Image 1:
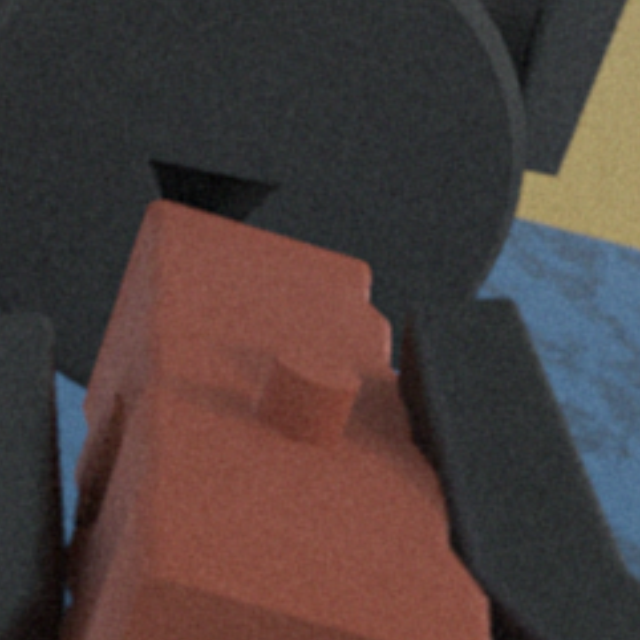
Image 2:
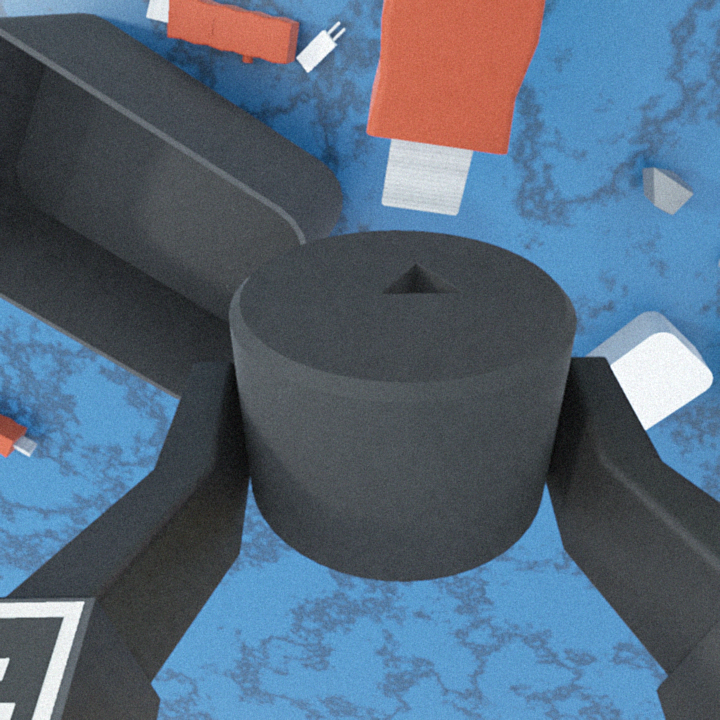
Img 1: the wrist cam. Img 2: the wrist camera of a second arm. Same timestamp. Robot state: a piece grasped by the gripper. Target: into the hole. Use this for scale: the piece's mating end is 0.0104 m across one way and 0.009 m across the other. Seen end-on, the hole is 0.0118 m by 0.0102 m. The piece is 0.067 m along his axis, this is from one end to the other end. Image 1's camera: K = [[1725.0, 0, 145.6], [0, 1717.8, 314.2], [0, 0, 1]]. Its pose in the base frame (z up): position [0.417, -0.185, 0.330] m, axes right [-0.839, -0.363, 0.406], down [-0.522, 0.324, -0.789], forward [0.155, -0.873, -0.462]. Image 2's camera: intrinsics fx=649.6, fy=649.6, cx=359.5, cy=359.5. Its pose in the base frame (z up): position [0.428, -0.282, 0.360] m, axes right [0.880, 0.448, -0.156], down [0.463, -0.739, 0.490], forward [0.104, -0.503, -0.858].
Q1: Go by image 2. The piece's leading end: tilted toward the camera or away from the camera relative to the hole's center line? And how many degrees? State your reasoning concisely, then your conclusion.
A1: If it were straight, the piece would be seen about 71° from end-on
It's seen about 64° from end-on
Its tail end leans 71 - 64 = 7° toward the camera, so its leading end points away from the camera
Final answer: away, 7°
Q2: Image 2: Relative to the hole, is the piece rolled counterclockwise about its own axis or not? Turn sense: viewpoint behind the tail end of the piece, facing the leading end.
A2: no
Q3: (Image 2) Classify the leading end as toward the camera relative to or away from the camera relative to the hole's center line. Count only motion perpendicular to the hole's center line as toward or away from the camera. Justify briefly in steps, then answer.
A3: Image 2: leading end at [419, 200], hole at [420, 282]
Image 1: leading end at [220, 291], hole at [204, 208]
Let g be the gap along the axis, d the offset away from image 2's camera, and s the offset to the right in image 2
s ≈ -0.7 mm
In image 2 it looks 11.3 mm out along the axis: 0.9 g + 0.44 d = 11.3
In image 1 it looks -0.4 mm across the axis (right is positive): -0.56 d - 0.83 s = -0.4
Solving: g = 11.7 mm, d = 1.8 mm
Final answer: away
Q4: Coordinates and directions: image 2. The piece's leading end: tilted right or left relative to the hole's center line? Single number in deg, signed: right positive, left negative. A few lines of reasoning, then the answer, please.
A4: Leading end at [419, 200]
20 mm back along its center line: [449, 47]
If it were straight, that would be at [425, 41]
The difference has a component of 23.6 px right
At about 8.32 px/mm, that's 23.6 / 8.32 = 2.8 mm
Its tail end leans asin(2.8 / 20) = 8° that way, so its leading end points left
Final answer: -8
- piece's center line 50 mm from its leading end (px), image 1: [245, 594]
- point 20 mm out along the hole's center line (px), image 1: [232, 321]
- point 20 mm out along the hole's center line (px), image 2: [426, 143]
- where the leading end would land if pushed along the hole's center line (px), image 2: [415, 277]
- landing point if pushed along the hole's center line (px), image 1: [204, 227]
